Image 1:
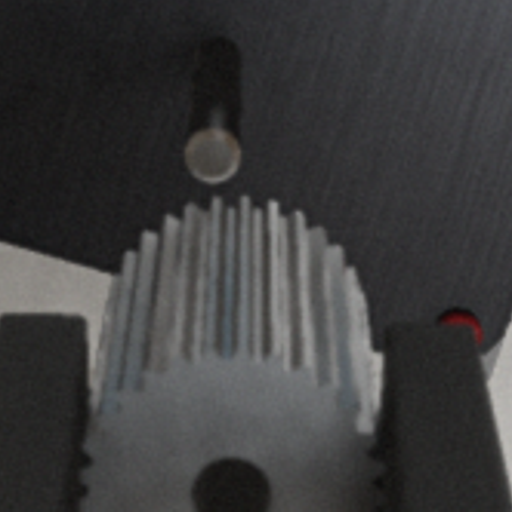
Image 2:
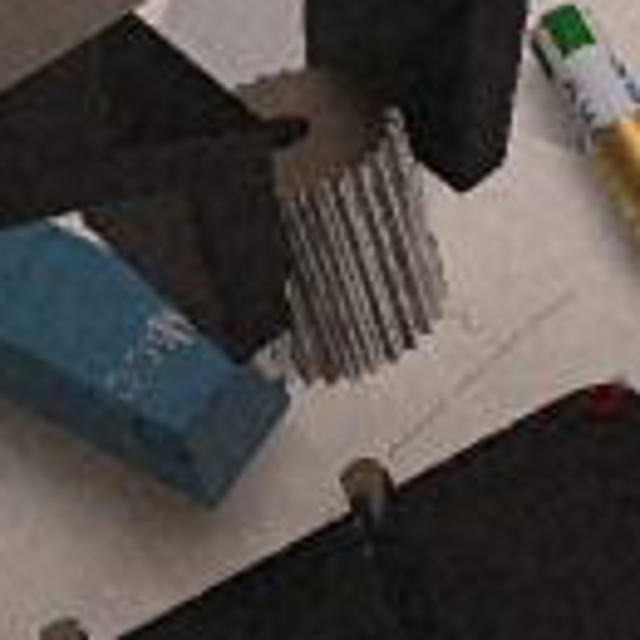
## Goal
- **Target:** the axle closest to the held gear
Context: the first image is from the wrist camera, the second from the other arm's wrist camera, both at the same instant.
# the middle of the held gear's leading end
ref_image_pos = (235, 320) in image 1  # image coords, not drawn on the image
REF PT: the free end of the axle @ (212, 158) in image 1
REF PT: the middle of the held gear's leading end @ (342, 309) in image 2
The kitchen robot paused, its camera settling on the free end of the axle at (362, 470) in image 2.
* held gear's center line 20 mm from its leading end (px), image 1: (231, 482)
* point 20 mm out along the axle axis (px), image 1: (205, 268)
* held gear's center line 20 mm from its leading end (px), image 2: (285, 144)
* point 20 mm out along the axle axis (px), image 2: (312, 334)
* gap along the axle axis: 23 mm
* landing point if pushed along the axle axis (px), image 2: (397, 467)
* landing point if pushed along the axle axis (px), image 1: (238, 188)

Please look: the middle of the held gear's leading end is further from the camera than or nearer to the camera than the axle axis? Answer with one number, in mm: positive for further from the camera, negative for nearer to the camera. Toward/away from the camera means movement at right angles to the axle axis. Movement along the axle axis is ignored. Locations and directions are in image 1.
3

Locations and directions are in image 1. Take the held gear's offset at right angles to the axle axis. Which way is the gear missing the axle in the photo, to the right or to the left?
It's missing it to the right.

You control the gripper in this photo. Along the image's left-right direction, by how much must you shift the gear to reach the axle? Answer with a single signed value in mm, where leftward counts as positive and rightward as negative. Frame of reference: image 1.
+3 mm

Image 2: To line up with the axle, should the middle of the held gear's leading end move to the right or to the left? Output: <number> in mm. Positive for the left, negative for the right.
4

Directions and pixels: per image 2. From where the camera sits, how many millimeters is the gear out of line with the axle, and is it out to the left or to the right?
4 mm, to the right
